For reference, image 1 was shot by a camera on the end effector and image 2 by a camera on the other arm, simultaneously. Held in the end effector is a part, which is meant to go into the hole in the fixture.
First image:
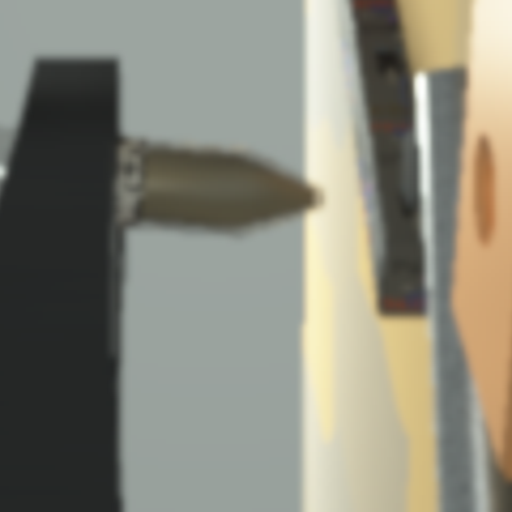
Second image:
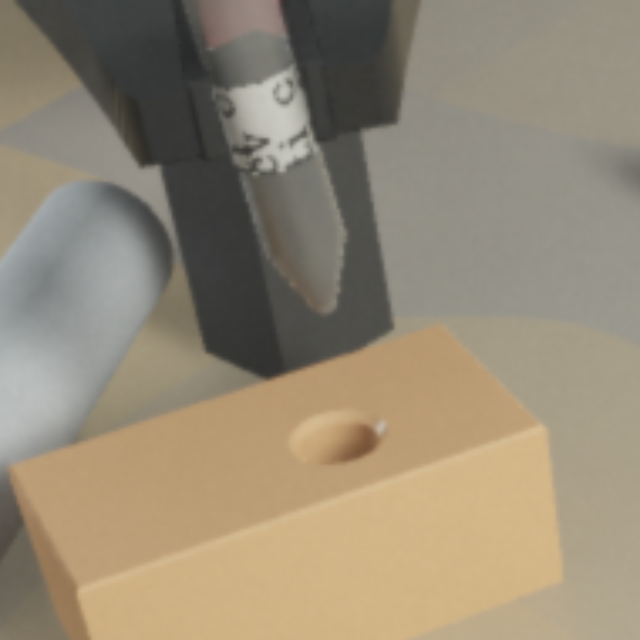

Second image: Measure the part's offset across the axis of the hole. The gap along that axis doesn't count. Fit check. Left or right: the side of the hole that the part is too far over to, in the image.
Right
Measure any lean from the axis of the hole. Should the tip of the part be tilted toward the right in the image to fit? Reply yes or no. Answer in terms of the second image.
no
